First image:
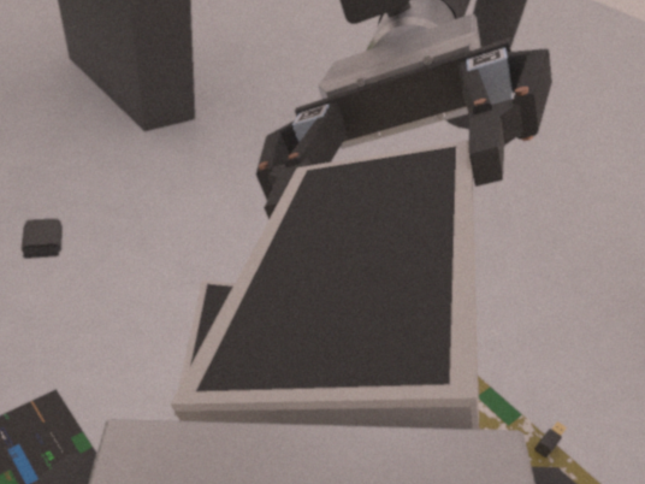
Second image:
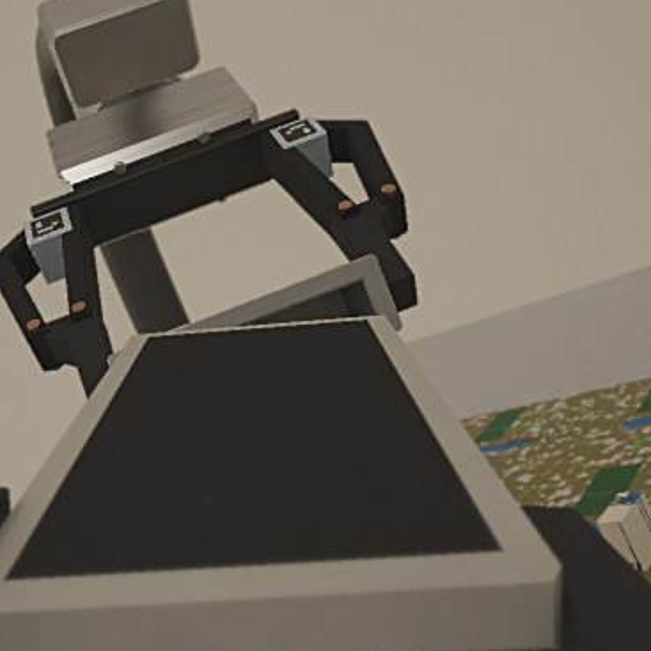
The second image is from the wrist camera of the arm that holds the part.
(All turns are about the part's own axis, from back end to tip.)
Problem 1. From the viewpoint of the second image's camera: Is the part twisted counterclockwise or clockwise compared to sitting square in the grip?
counterclockwise
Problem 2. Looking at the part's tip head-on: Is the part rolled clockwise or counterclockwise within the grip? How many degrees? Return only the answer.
clockwise, 6°
